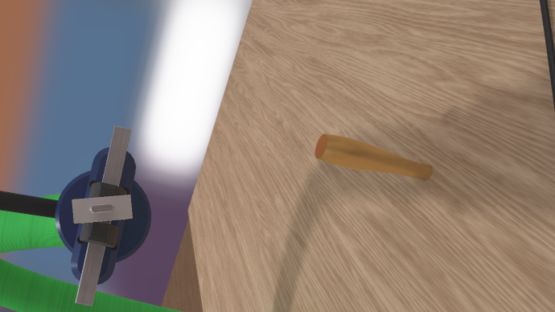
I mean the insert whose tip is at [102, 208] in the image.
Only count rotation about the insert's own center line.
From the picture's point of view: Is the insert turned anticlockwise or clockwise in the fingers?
anticlockwise
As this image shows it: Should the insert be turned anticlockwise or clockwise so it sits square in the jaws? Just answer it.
clockwise
